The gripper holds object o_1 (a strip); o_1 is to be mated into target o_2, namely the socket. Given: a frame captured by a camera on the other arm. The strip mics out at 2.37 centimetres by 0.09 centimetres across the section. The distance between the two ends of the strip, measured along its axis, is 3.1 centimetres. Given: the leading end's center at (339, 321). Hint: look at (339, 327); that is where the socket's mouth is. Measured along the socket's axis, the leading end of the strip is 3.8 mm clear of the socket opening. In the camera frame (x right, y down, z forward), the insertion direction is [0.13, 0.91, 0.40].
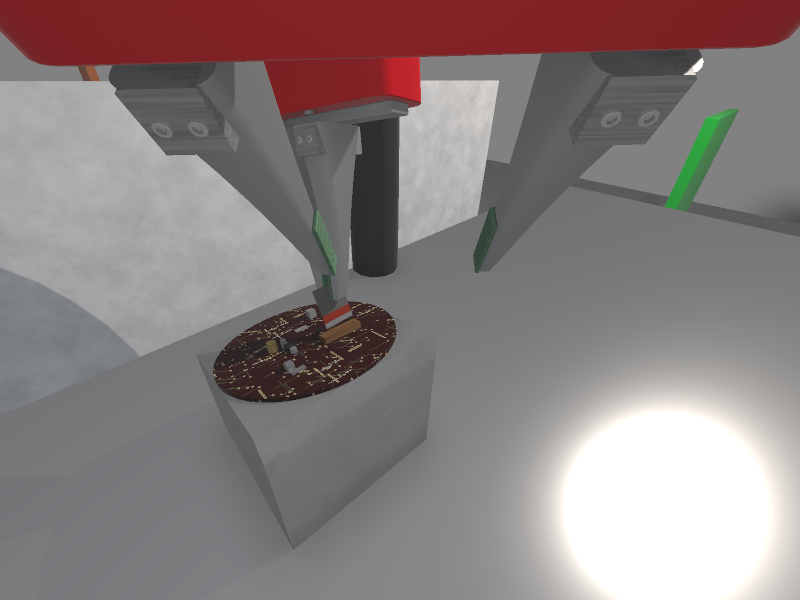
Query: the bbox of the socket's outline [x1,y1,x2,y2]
[325, 321, 353, 334]
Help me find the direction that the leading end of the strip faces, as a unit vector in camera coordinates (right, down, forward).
[0.27, 0.90, 0.33]
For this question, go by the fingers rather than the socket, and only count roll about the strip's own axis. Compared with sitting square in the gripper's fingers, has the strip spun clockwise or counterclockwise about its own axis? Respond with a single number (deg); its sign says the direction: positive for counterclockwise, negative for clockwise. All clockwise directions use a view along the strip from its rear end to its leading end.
-17
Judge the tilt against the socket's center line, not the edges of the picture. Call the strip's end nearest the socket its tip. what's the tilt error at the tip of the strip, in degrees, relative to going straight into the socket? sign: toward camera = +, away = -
+6°
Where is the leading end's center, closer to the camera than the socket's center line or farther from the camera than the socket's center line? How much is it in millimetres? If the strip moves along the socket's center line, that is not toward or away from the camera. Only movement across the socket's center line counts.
Farther, 2.5 mm
